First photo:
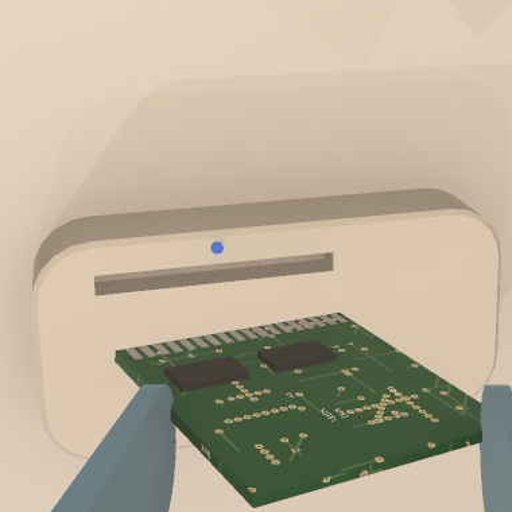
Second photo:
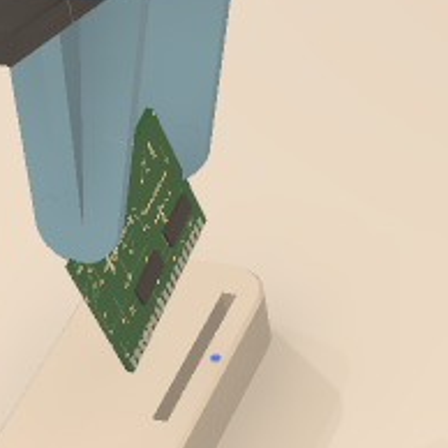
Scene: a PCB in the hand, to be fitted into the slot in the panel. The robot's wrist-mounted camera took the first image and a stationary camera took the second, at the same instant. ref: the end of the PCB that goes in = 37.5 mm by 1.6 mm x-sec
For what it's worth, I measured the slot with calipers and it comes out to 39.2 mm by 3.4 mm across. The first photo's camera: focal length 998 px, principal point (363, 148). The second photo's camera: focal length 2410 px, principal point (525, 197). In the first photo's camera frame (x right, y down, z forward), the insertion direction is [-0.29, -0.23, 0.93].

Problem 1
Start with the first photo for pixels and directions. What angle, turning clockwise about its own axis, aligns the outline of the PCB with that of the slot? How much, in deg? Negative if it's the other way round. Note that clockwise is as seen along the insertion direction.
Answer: -5
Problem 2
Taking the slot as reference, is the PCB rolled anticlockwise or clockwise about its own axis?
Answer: clockwise
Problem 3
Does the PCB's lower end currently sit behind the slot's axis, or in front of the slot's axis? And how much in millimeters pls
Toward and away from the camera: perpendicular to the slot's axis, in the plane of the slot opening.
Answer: 3.6 mm behind
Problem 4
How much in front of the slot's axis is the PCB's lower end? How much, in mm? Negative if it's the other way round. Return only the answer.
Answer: -3.6
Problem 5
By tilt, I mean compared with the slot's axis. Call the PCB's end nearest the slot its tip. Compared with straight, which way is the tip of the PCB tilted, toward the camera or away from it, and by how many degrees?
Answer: Toward the camera, 7°
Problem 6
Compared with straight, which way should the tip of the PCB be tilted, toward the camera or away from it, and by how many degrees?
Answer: Away from the camera, 7°
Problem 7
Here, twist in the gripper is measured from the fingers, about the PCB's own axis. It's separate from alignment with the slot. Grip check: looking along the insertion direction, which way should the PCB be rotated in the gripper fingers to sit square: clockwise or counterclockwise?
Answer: Counterclockwise
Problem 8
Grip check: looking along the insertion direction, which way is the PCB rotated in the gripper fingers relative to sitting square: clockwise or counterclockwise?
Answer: Clockwise
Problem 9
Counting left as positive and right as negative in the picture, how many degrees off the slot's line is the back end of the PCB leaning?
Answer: -16°
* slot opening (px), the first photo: (217, 273)
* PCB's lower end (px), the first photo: (234, 334)
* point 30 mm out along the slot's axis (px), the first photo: (251, 350)
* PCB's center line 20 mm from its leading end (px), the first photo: (303, 389)
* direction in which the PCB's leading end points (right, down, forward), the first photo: [-0.57, -0.22, 0.79]
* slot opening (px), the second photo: (195, 355)
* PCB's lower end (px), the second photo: (167, 295)
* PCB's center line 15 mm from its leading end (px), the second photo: (147, 256)
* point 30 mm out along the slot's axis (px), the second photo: (175, 246)
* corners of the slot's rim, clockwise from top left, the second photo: (222, 292), (236, 294), (167, 421), (151, 419)
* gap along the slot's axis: 16.1 mm
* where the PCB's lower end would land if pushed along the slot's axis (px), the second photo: (178, 352)
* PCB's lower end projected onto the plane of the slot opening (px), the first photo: (218, 295)
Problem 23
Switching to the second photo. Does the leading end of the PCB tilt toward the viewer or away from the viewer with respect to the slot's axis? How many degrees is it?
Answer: 15° away
